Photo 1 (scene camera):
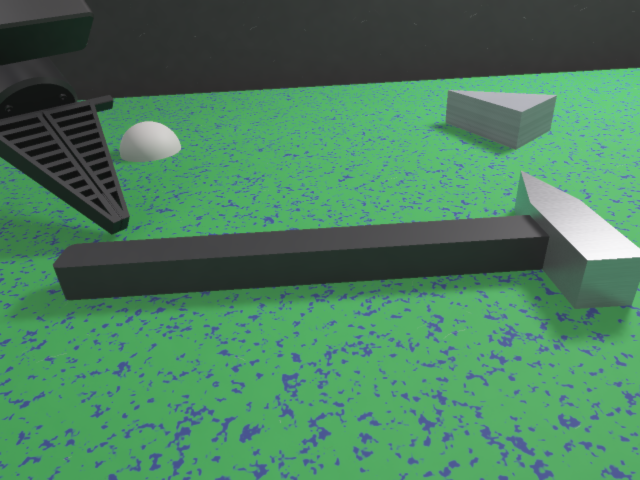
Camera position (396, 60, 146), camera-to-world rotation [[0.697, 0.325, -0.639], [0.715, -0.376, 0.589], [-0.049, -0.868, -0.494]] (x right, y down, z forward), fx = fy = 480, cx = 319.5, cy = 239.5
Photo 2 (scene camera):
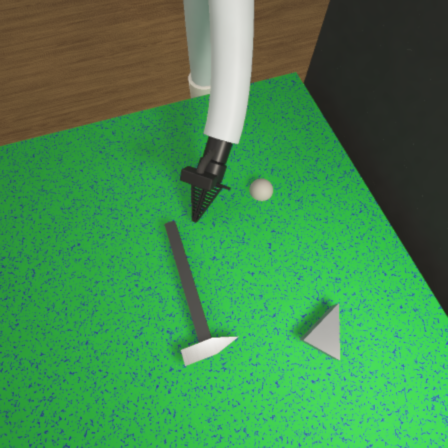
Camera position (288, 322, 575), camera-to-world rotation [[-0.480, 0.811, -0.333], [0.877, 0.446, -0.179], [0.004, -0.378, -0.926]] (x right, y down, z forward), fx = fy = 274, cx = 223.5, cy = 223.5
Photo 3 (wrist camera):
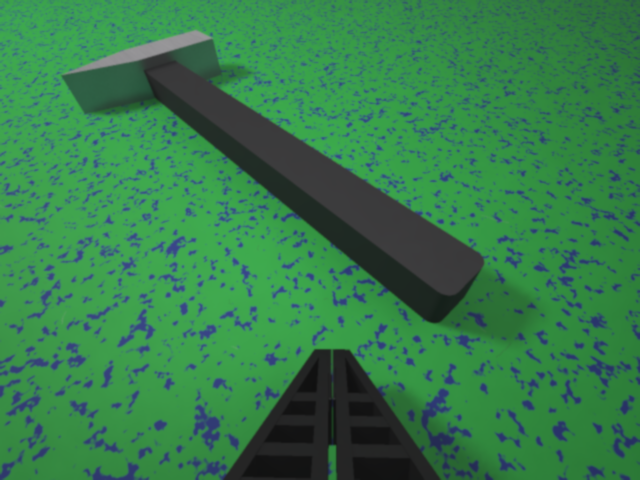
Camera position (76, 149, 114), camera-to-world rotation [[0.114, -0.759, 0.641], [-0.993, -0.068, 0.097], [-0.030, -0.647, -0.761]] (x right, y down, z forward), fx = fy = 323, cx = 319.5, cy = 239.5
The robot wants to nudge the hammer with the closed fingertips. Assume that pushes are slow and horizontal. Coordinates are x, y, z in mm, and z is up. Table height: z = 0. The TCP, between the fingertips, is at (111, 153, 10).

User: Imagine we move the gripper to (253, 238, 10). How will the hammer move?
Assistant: It slides, and turns counterclockwise by about 10° (seen from above).

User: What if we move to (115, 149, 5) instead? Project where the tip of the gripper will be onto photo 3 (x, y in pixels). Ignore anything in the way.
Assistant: (343, 362)
